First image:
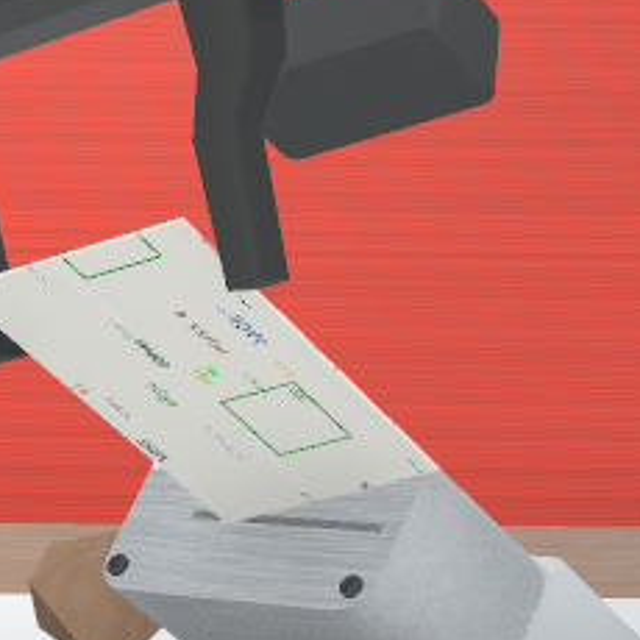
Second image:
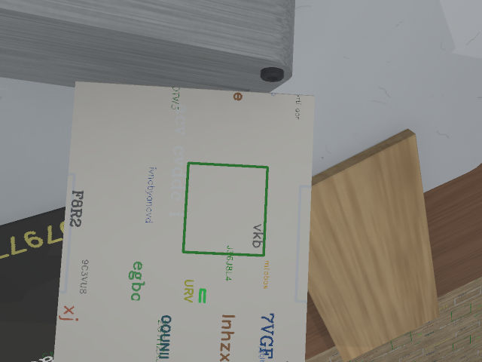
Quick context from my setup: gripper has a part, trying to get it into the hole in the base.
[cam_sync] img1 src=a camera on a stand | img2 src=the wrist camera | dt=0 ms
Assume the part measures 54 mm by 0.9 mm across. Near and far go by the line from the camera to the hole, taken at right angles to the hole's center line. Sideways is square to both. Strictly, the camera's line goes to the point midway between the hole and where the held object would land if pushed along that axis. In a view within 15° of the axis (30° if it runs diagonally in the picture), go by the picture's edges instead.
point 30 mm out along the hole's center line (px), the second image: (127, 204)
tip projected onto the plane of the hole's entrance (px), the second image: (197, 75)
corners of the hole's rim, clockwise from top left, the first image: (196, 510), (382, 524), (378, 532), (192, 518)
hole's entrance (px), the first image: (285, 521)
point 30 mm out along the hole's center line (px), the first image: (198, 444)
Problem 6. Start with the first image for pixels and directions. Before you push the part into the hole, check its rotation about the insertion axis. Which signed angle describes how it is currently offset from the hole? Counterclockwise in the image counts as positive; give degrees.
+17.3°
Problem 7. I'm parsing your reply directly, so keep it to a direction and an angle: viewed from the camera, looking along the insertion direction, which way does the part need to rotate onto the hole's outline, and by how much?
clockwise 17.3°
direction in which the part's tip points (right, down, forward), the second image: [0.05, -1.00, 0.06]
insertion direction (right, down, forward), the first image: [0.44, 0.53, 0.72]
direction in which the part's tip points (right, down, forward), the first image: [0.44, 0.53, 0.72]
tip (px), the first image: (331, 496)
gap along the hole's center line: 3 mm
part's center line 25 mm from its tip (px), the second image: (190, 198)
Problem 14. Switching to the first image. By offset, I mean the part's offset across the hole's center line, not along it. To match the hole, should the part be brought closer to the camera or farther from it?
Farther
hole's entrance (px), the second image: (136, 72)
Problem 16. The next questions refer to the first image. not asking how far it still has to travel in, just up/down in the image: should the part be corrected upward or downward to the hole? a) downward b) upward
a
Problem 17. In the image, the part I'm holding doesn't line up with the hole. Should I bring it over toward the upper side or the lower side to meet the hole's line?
lower
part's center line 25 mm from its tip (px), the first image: (260, 431)
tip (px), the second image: (196, 88)
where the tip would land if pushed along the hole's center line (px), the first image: (339, 504)
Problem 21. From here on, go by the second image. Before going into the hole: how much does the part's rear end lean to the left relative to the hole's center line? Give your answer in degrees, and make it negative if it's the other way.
0.0
